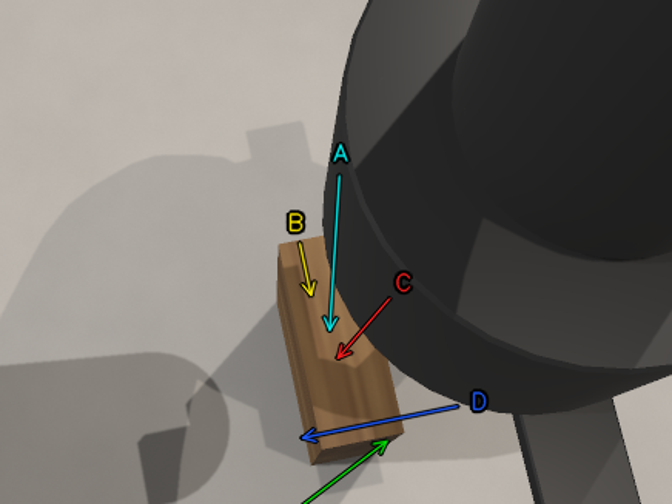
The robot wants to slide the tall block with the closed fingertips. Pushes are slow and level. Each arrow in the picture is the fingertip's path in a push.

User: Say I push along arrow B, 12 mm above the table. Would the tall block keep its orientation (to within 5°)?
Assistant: Yes.
